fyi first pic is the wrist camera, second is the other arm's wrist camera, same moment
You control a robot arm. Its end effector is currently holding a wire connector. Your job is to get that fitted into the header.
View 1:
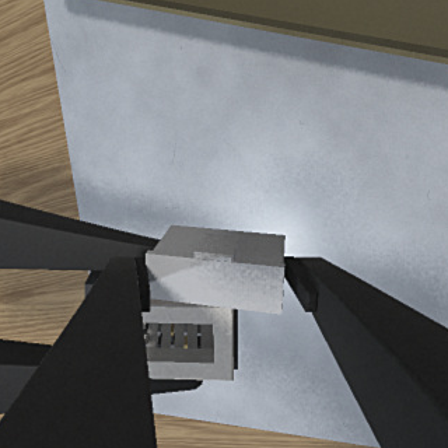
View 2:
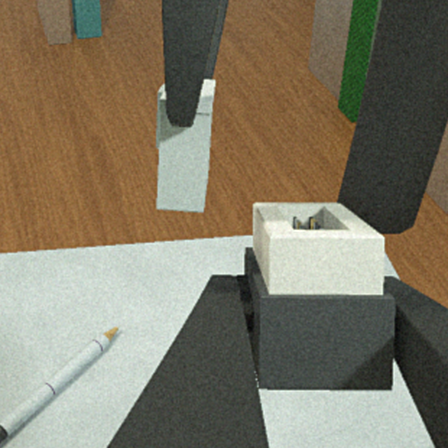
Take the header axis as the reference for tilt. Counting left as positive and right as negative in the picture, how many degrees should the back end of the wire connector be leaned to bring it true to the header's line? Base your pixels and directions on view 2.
3.6°

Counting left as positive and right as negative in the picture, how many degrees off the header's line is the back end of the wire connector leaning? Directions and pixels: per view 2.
-3.6°

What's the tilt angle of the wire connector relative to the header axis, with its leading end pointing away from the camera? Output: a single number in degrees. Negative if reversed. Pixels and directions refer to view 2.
9.5

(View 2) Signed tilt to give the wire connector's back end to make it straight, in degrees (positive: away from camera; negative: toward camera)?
+9.5°

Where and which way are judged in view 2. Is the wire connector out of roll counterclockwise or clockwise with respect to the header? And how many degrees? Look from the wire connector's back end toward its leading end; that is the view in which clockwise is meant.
2.6 deg clockwise

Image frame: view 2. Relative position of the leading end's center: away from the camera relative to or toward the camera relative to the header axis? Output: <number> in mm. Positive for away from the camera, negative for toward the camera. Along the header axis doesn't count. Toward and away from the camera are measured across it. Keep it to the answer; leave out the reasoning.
14
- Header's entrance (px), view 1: (158, 342)
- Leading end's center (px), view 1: (226, 248)
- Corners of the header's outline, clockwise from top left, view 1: (103, 321), (214, 324), (214, 363), (104, 360)
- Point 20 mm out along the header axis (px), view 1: (153, 383)
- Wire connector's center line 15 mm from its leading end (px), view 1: (216, 273)
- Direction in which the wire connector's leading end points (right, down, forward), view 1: [0.30, -0.19, 0.93]
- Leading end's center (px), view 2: (184, 191)
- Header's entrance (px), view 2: (310, 217)
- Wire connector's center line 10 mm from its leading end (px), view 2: (187, 142)
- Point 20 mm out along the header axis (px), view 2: (312, 102)
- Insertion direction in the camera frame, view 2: [0.00, 1.00, 0.09]
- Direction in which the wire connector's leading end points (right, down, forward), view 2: [-0.05, 0.96, 0.26]
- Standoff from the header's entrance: 2 mm
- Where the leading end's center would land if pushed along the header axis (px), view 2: (184, 203)
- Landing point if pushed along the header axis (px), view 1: (226, 245)

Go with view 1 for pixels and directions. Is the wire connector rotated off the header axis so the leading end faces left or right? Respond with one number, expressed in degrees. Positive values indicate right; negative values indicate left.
9.6

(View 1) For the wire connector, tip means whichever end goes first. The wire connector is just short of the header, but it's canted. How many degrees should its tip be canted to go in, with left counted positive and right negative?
+9.6°
